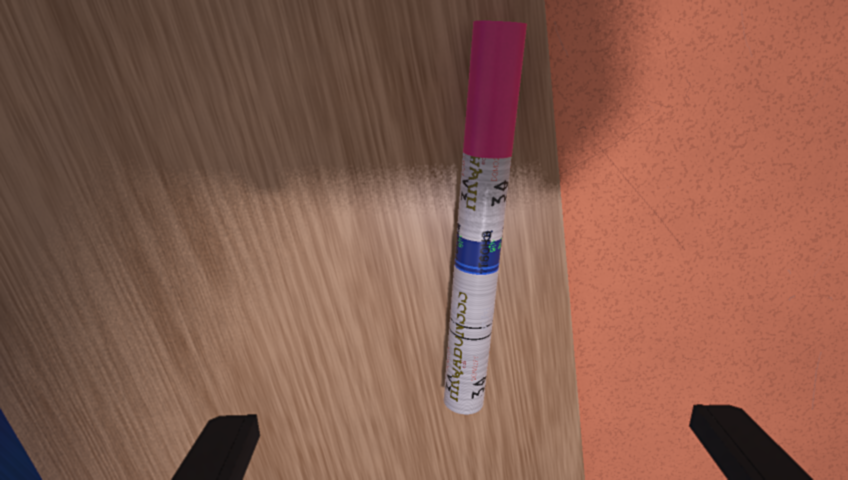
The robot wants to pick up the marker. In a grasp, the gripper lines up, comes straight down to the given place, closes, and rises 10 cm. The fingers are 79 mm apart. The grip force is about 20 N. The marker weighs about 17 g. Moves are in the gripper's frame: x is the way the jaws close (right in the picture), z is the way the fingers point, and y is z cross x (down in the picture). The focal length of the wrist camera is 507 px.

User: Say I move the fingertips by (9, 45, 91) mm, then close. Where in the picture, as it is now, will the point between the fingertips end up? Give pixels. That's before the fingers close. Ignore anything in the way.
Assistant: (468, 349)

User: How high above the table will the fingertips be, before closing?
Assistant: 9 mm

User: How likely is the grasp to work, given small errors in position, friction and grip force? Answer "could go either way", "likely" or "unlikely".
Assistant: could go either way

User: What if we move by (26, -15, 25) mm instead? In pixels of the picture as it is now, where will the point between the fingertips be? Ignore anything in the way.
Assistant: (582, 282)

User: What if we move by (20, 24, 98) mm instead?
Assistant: (496, 292)
